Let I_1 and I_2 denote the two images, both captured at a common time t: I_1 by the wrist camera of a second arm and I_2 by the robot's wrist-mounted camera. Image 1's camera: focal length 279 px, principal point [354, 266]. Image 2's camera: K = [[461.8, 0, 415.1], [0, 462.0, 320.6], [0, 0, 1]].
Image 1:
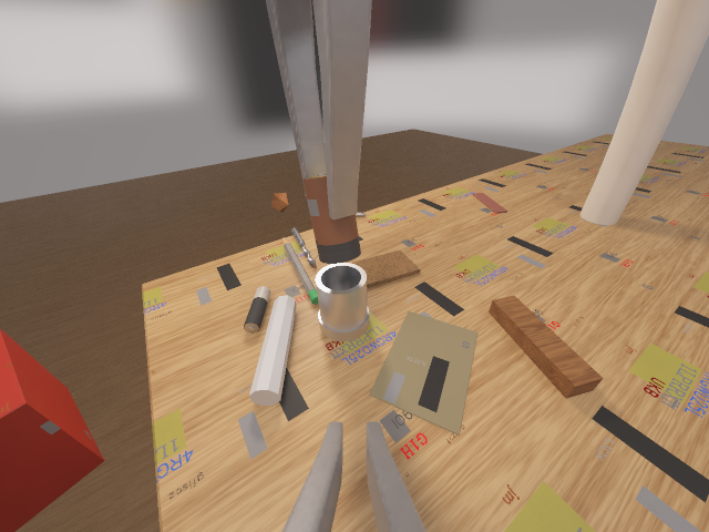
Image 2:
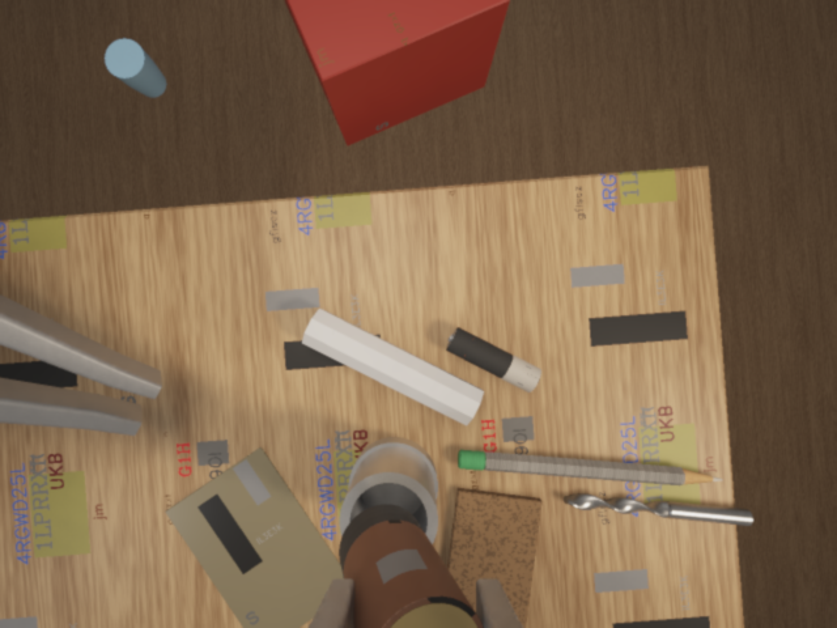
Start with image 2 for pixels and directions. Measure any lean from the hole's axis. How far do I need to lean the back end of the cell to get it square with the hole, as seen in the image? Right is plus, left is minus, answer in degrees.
-16°
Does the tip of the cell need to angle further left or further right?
Further right
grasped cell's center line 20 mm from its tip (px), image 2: [393, 574]
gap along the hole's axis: 22.1 mm
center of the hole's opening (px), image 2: [388, 521]
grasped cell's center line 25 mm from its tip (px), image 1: [334, 224]
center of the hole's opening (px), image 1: [341, 277]
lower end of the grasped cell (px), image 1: [340, 256]
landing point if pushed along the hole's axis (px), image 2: [385, 521]
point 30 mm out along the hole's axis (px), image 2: [384, 556]
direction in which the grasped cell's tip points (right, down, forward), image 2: [-0.27, -0.02, 0.96]
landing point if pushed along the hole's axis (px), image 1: [341, 278]
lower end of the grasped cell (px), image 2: [381, 546]
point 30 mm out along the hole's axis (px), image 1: [338, 246]
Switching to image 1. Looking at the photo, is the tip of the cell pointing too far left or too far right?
It's pointing too far right.
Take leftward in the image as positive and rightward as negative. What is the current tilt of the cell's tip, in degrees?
-6°
